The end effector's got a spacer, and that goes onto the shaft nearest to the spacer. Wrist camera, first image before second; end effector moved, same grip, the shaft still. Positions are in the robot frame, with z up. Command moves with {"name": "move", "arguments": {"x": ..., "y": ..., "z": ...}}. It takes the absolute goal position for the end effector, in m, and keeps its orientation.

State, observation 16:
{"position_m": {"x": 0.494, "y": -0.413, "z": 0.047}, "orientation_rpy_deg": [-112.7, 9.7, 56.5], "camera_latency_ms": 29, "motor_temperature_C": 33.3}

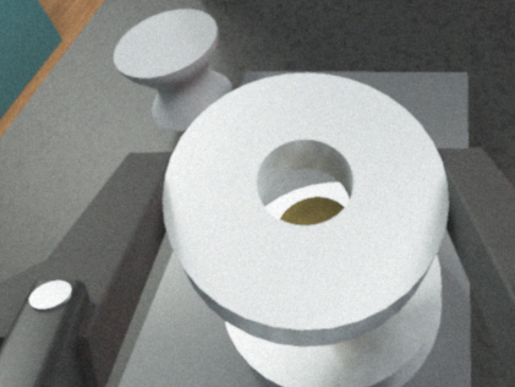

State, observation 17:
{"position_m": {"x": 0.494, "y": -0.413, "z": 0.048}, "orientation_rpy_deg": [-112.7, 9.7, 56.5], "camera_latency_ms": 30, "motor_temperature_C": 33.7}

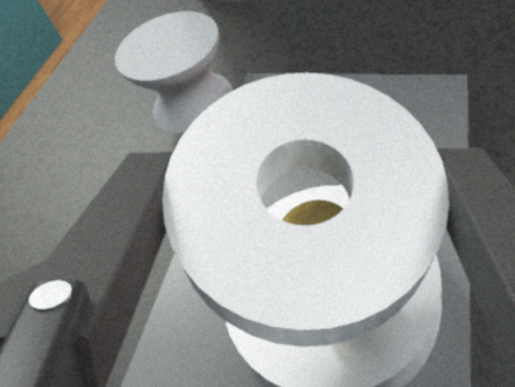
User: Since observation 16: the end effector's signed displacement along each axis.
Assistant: {"x": 0.000, "y": 0.000, "z": 0.001}
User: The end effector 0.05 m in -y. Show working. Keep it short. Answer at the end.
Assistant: Now at {"x": 0.494, "y": -0.413, "z": 0.048}
Move by {"x": 0.000, "y": -0.050, "z": 0.000}
x: 0.494 + 0.000 = 0.494
y: -0.413 - 0.050 = -0.463
z: 0.048 + 0.000 = 0.048
Answer: {"name": "move", "arguments": {"x": 0.494, "y": -0.463, "z": 0.048}}
